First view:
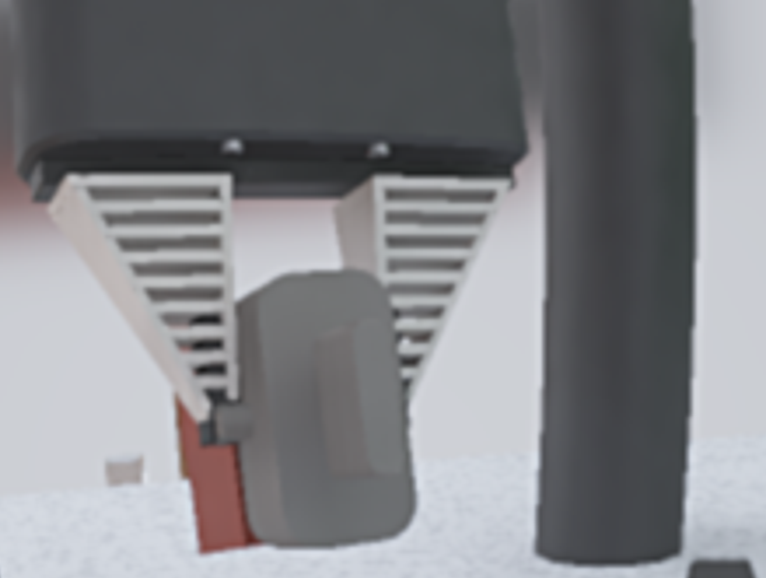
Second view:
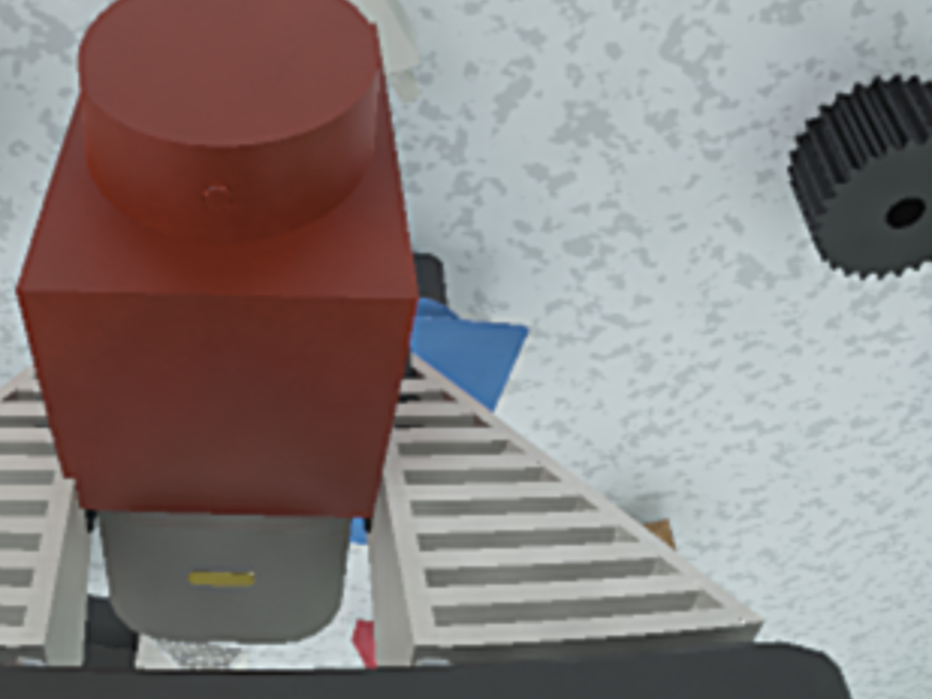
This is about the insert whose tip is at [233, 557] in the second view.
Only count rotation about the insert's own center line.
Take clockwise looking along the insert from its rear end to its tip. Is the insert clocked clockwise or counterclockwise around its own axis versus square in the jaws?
clockwise

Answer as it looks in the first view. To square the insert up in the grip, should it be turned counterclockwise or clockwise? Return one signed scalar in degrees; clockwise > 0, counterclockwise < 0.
3
